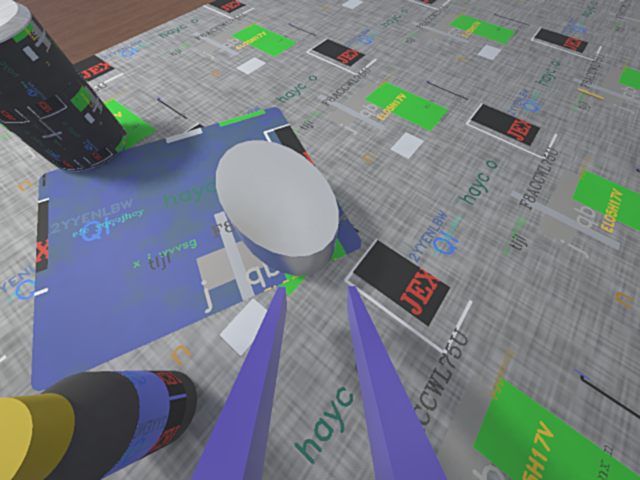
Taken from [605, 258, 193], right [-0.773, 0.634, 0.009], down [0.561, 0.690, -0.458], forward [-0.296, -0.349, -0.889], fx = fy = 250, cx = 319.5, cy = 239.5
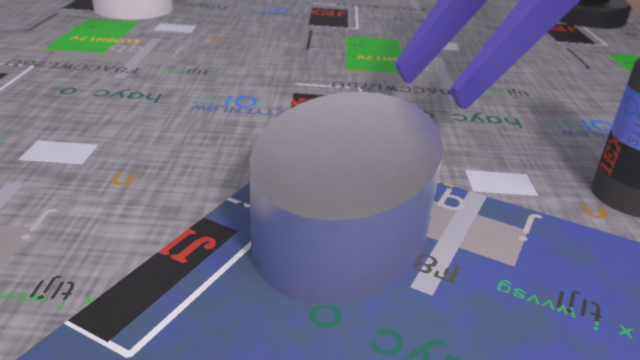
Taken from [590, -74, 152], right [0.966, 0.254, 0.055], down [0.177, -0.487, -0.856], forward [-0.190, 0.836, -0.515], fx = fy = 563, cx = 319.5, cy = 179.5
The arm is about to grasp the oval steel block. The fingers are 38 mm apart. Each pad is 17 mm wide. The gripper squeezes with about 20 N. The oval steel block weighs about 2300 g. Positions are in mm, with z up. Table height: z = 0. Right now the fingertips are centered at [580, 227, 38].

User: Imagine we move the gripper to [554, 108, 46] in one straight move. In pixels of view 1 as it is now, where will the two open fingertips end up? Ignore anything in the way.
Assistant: [223, 158] and [271, 158]

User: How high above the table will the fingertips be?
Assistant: 46 mm

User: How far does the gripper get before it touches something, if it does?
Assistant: About 36 mm

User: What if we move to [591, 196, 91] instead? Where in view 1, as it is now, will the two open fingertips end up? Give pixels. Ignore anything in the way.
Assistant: [216, 232] and [297, 231]
